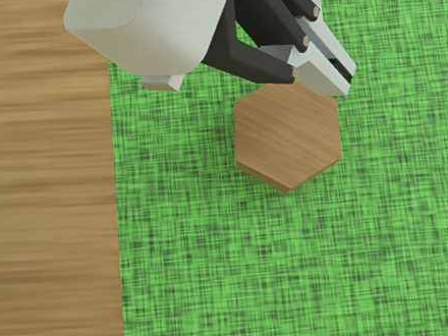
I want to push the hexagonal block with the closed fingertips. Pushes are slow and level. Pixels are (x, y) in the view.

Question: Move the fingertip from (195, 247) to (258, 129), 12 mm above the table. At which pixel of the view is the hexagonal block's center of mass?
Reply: (285, 134)

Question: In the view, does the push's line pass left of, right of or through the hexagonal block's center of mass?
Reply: Left of it

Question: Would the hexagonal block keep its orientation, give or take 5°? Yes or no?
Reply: No
